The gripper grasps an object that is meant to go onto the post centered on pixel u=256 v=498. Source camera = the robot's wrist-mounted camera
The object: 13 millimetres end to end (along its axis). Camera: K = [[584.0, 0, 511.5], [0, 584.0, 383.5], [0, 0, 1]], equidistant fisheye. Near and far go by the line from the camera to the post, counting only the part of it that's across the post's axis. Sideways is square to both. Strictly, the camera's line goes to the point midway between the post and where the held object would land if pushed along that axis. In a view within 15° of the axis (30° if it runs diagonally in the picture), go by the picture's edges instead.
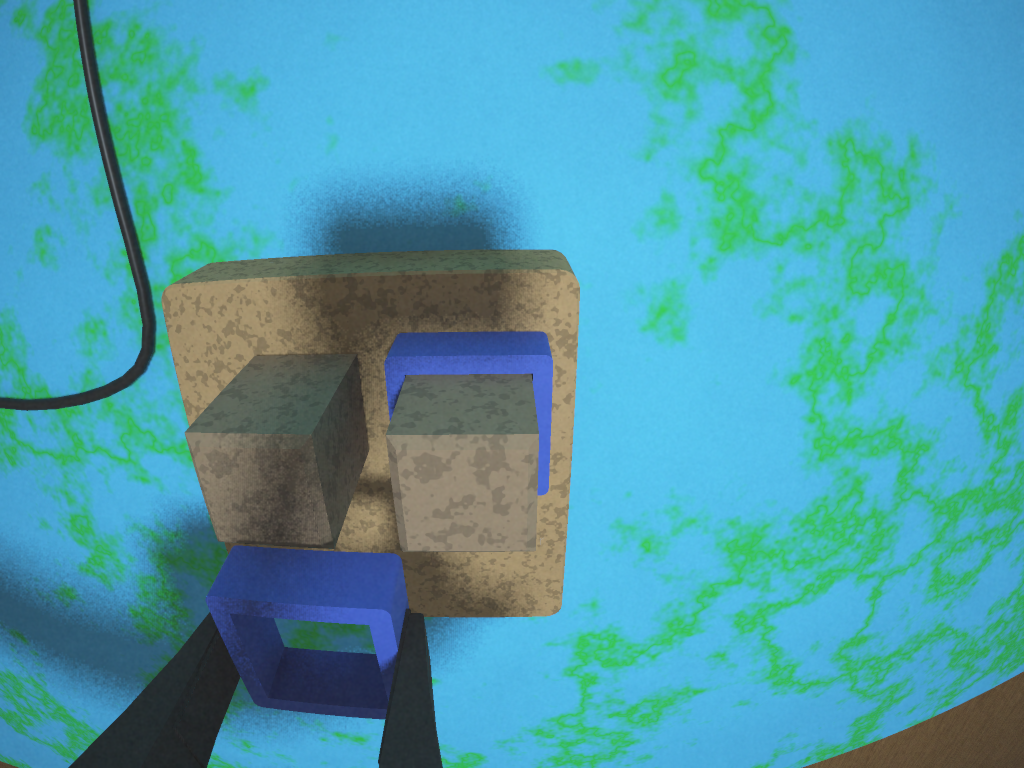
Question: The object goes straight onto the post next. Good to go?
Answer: No. Move the object 18.7 mm left and 16.4 mm to the near side. Then slide it straight on.

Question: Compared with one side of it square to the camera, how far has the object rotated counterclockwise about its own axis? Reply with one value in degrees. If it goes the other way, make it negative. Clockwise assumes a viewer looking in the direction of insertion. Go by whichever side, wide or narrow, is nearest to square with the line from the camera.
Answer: 22.1
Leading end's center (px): [328, 611]
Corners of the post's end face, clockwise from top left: [190, 446], [300, 449], [321, 547], [220, 540]
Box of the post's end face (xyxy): [190, 446, 321, 547]
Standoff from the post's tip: 1.9 mm
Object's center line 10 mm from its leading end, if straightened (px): [316, 653]
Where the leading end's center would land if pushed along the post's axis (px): [330, 604]
